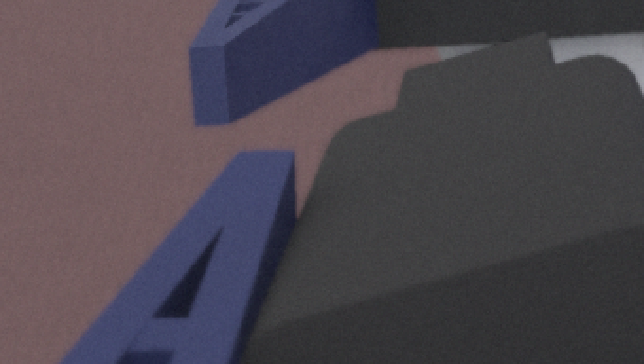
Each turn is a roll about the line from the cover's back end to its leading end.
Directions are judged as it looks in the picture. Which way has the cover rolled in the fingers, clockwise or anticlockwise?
Anticlockwise

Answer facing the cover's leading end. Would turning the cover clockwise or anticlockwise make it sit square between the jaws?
Anticlockwise

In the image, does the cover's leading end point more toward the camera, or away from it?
Away
